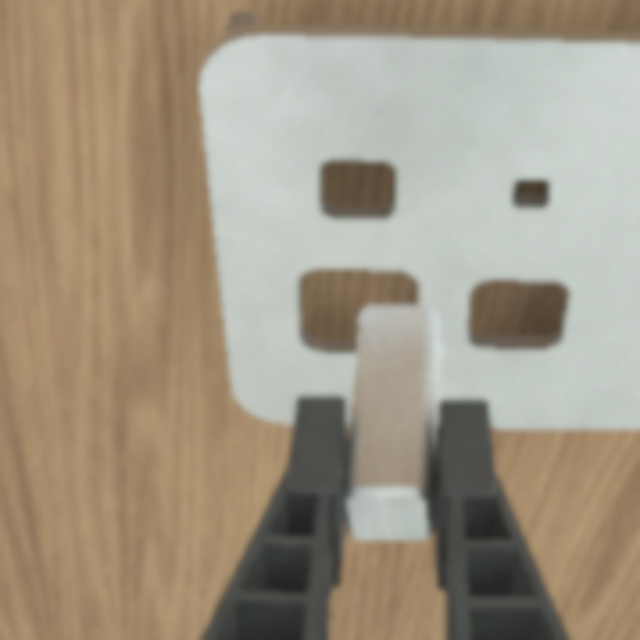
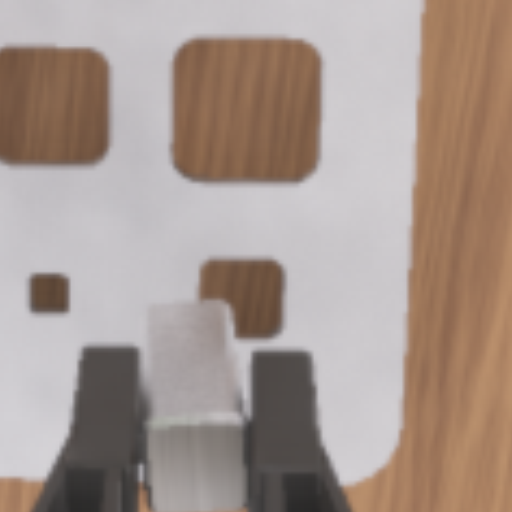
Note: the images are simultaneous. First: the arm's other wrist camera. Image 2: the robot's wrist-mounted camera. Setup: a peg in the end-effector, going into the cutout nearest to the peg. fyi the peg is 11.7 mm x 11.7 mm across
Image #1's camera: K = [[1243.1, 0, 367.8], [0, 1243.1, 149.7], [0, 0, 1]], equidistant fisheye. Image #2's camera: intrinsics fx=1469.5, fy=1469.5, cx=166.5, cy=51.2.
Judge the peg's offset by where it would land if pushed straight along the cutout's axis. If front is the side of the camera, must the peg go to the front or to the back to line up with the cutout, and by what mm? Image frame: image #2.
To the back, 4.7 mm.
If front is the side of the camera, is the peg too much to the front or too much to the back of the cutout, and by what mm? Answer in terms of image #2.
Too much to the front, 4.7 mm.
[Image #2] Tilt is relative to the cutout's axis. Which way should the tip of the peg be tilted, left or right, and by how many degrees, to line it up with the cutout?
Right, 2.2 degrees
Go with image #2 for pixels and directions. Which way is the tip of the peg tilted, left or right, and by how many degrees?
Left, 2.2 degrees
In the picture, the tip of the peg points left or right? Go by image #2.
left
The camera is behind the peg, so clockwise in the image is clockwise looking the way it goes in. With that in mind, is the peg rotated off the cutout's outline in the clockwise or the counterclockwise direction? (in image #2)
It's rotated off in the counterclockwise direction.
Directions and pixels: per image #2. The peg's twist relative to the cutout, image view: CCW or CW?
CCW
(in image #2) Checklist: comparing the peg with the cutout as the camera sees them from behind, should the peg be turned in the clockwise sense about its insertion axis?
Yes
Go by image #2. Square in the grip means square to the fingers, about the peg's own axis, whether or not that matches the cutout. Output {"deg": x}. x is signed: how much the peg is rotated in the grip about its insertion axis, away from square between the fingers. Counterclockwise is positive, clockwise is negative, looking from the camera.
{"deg": 5.2}
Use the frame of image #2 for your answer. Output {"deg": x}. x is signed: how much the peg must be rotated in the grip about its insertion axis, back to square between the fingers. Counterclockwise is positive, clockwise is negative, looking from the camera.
{"deg": -5.2}
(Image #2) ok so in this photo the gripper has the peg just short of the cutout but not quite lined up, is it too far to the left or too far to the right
too far to the left
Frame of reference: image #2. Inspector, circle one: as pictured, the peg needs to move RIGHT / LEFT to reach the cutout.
Right
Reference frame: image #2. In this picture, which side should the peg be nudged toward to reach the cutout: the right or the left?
It should be nudged toward the right.
